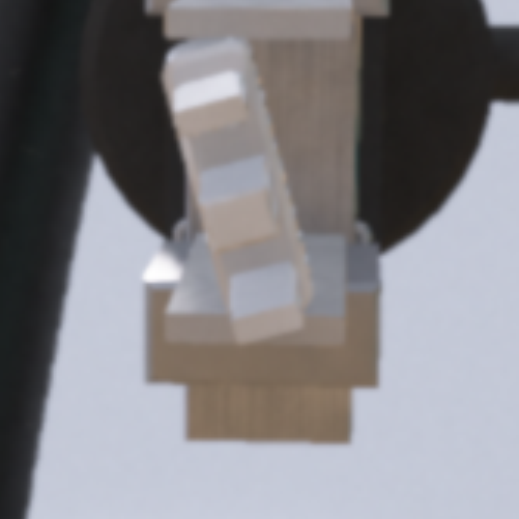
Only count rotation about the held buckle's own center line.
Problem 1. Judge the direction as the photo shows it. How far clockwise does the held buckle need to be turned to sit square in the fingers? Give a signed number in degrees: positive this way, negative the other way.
15.4
